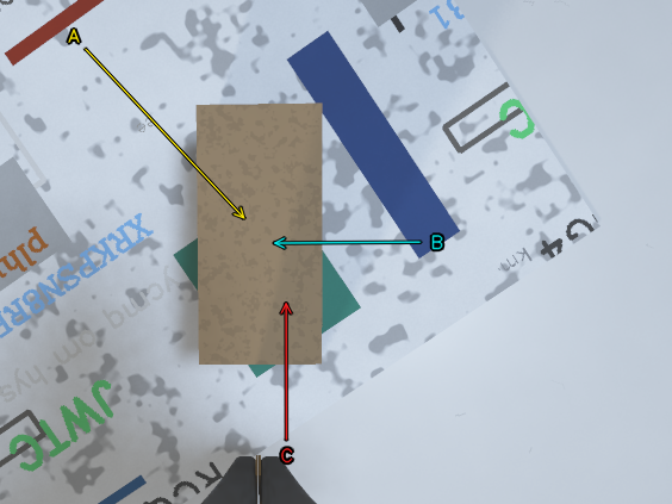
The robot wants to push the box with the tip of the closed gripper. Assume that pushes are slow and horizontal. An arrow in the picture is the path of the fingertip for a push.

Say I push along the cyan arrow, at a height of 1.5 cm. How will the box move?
It slides along with almost no turn.
